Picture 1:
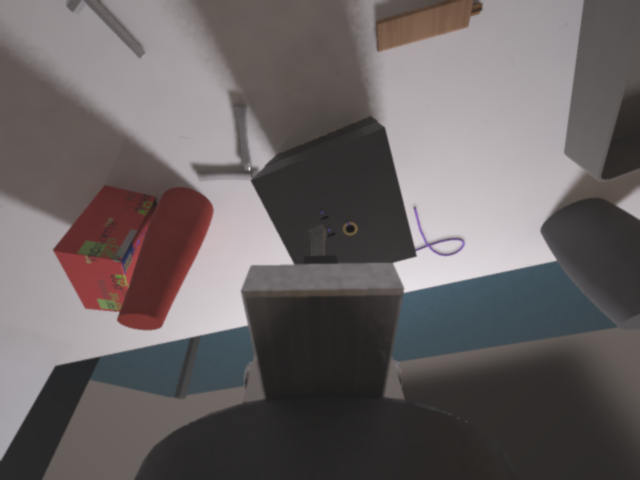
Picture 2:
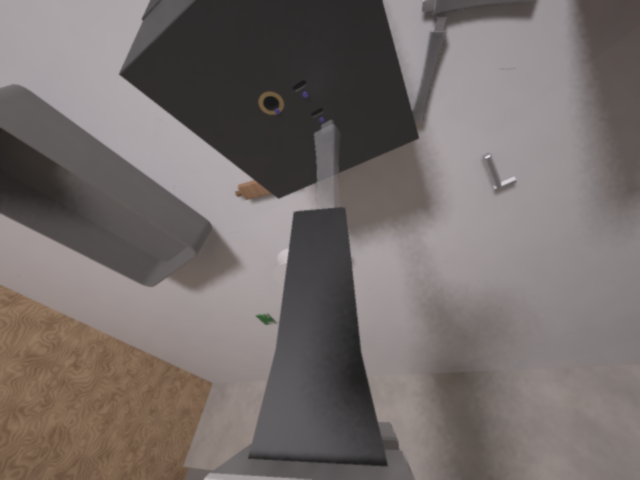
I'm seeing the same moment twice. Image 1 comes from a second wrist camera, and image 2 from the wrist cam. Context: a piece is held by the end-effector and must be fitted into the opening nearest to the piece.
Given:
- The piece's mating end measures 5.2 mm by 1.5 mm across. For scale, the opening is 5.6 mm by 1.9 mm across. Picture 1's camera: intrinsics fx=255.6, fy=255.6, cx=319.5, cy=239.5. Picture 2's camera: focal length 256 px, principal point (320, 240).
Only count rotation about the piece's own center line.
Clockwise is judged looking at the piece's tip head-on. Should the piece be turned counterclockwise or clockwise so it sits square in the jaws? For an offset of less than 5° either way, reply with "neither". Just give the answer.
counterclockwise

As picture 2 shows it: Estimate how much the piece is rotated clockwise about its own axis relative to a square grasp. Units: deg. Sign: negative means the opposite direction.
-23

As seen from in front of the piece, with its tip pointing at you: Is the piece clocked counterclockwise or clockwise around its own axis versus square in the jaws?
clockwise
